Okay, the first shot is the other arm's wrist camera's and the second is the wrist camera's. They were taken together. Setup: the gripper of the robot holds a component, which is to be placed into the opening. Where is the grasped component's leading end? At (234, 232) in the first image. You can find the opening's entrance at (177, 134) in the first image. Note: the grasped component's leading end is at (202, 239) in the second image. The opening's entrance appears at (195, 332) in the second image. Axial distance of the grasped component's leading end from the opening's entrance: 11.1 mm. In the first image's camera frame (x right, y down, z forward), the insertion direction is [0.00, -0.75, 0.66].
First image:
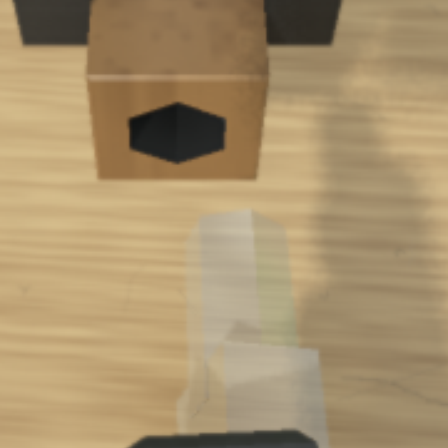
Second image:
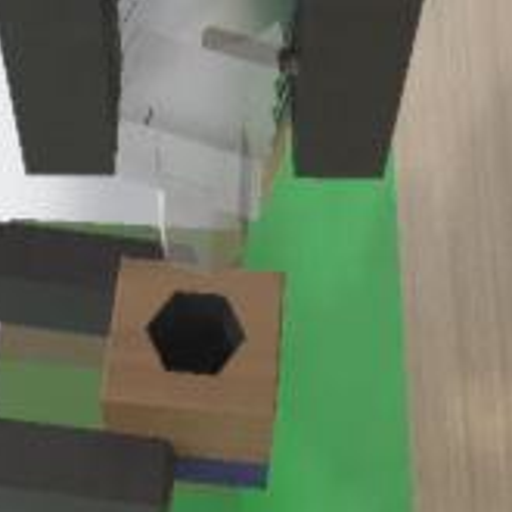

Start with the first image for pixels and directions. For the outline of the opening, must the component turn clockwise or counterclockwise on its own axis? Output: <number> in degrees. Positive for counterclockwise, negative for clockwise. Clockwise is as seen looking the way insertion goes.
+15.1

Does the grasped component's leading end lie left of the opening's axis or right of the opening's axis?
right

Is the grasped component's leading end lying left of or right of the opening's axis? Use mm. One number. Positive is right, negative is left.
+5.5

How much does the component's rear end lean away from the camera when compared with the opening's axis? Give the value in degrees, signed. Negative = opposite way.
+0.1

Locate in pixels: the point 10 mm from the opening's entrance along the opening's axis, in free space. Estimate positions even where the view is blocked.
(177, 221)

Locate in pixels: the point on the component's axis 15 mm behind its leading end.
(244, 391)

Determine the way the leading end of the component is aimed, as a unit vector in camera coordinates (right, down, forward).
[-0.02, -0.75, 0.66]

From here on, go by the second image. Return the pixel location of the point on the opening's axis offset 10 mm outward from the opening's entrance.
(195, 290)

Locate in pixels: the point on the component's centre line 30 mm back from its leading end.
(204, 59)

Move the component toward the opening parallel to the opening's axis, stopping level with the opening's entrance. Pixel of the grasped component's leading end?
(202, 289)

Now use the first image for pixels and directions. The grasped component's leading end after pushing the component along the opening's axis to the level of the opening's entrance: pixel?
(230, 135)
